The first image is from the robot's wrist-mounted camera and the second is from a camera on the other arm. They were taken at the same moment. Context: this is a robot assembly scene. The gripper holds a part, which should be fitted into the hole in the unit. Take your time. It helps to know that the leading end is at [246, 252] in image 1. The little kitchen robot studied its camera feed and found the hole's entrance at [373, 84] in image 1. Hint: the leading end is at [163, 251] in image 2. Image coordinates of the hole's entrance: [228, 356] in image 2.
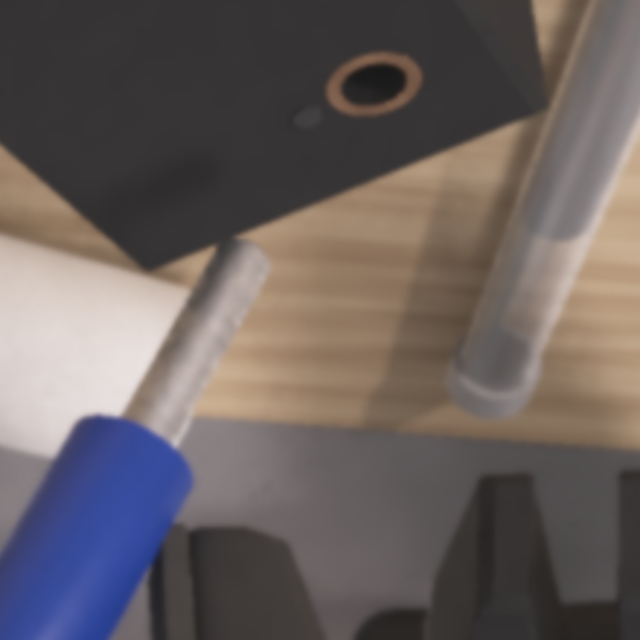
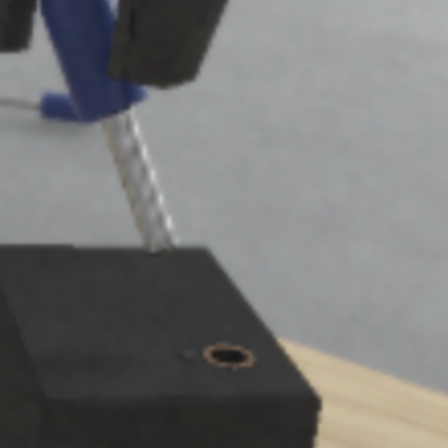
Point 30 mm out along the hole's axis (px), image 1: [414, 465]
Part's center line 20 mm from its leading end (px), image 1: [118, 481]
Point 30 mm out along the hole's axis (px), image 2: [262, 121]
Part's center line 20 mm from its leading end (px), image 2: [108, 92]
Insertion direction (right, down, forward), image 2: [-0.13, 0.94, 0.33]
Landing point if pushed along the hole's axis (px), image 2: [152, 344]
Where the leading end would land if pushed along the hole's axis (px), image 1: [236, 107]
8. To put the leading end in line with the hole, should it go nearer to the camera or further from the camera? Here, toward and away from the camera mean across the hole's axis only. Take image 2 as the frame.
Nearer
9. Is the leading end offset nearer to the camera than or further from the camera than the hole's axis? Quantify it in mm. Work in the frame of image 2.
0.6 mm further
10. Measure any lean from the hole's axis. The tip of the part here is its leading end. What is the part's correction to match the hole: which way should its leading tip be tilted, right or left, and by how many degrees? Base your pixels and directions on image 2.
Left, 26 degrees
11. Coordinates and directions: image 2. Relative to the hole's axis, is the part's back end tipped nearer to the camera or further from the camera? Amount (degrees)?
10 degrees further
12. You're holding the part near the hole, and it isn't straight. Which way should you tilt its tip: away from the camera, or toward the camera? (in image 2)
away
